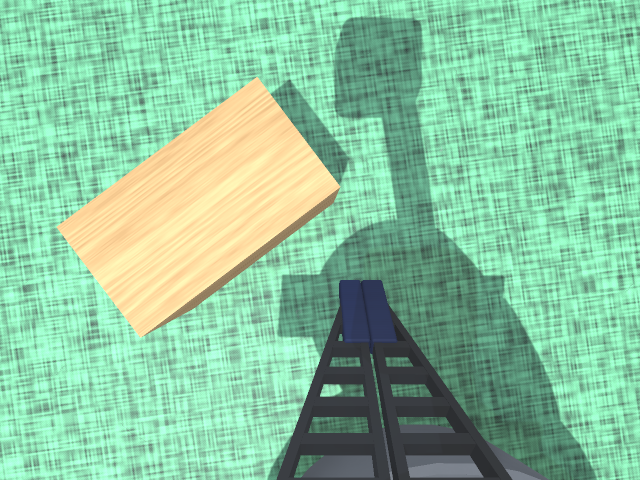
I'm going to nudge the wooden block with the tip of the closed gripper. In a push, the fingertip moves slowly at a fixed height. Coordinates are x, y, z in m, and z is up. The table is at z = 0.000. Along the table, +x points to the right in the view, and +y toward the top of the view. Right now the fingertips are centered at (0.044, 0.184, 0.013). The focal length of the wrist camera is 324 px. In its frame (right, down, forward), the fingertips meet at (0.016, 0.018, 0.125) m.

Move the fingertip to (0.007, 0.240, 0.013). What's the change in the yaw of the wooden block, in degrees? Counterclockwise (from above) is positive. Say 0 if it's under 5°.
45

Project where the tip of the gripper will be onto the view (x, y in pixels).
(265, 140)

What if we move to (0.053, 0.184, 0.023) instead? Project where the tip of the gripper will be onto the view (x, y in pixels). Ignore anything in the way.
(388, 290)

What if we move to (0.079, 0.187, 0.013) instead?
(451, 279)
